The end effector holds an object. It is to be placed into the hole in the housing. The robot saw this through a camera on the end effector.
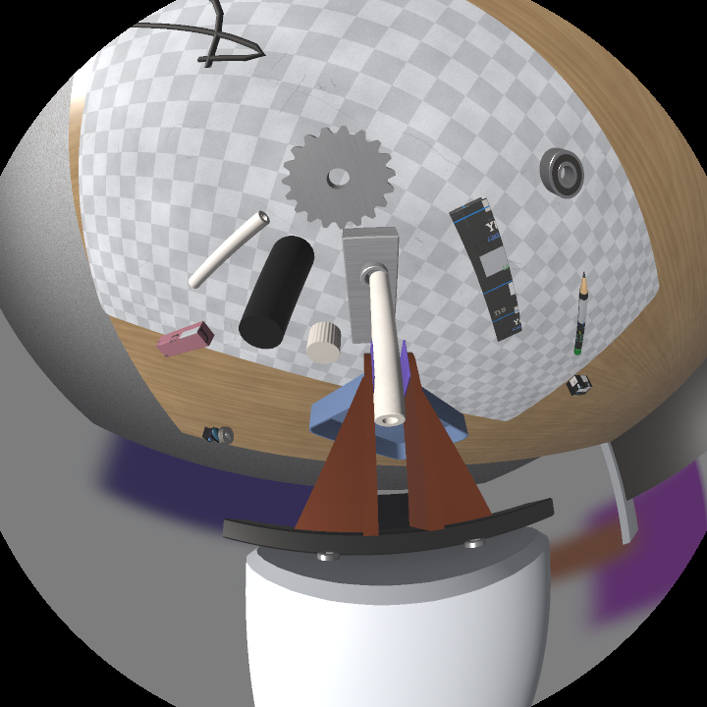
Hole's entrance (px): (374, 279)
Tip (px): (379, 279)
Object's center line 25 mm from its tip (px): (382, 309)
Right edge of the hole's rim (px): (383, 277)
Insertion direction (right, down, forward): [0.00, -0.75, 0.66]
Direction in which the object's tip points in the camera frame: [0.03, -0.77, 0.64]
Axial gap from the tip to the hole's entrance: 10.8 mm
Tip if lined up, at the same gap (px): (376, 289)
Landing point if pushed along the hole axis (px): (377, 269)
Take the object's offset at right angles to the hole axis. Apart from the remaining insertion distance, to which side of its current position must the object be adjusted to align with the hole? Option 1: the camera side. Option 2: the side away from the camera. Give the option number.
2
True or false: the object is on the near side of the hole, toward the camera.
True
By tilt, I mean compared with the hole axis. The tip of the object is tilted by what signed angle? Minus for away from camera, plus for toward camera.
+2°
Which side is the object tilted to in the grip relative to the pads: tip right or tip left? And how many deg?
1 degree right
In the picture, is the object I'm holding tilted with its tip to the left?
No
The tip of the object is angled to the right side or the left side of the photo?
It is angled to the right side.
